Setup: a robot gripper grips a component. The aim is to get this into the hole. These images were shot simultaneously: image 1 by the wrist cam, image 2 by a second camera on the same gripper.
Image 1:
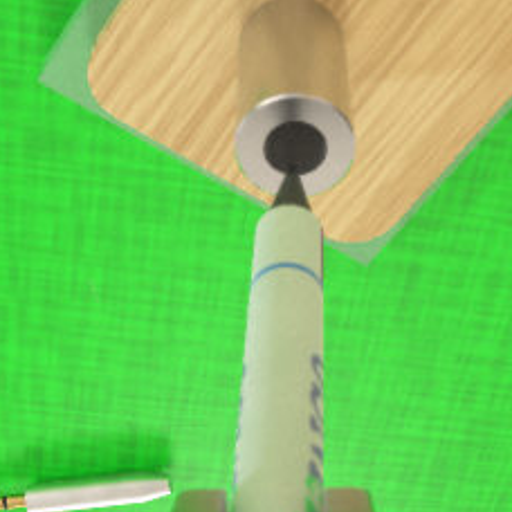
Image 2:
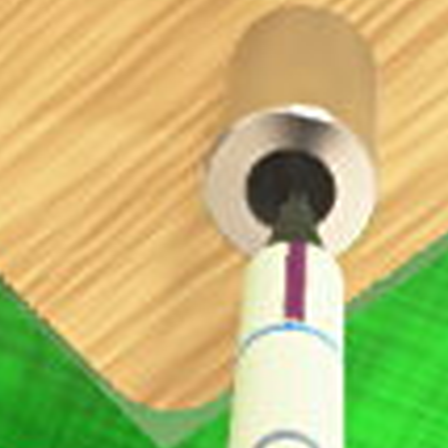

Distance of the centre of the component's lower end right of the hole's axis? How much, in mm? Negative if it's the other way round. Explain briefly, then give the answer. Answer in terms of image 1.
Leading end at (292, 166), hole at (295, 148)
Gap along the axis ≈ 2.4 mm
Pushed straight in, it lands at (292, 157)
Its miss has a component of 3.3 px left
Scale that way ≈ 6.52 px/mm
Offset = 3.3 / 6.52 = 0.5 mm
Final answer: -0.5

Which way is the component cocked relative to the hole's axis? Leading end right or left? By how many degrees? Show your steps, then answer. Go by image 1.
Leading end at (292, 166)
50 mm back along its center line: (283, 372)
If it were straight, that would be at (299, 393)
The difference has a component of 15.7 px left
At about 8.57 px/mm, that's 15.7 / 8.57 = 1.8 mm
Its rear end leans asin(1.8 / 50) = 2° that way, so its leading end points right
Final answer: right, 2°

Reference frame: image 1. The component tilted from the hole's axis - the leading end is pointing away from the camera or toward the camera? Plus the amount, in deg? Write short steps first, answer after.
If it were straight, the component would be seen about 32° from end-on
It's seen about 28° from end-on
Its rear end leans 32 - 28 = 4° toward the camera, so its leading end points away from the camera
Final answer: away, 4°

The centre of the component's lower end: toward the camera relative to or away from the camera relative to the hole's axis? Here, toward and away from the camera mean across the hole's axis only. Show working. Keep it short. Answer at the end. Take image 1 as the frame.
Image 1: leading end at (292, 166), hole at (295, 148)
Image 2: leading end at (297, 188), hole at (290, 191)
Let g be the gap along the axis, d the offset away from image 1's camera, and s the offset to the right in image 1
s ≈ -0.5 mm
In image 1 it looks 2.6 mm out along the axis: 0.52 g + 0.85 d = 2.6
In image 2 it looks -0.4 mm out along the axis: 0.4 g - 0.91 d - 0.11 s = -0.4
Solving: g = 2.4 mm, d = 1.6 mm
Final answer: away
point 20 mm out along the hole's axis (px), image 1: (298, 223)
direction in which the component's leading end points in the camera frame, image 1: [-0.01, -0.54, 0.84]
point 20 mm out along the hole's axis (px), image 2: (281, 274)
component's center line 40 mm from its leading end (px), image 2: (287, 408)
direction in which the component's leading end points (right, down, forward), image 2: [-0.01, -0.54, 0.84]
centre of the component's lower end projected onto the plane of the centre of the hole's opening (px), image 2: (298, 179)
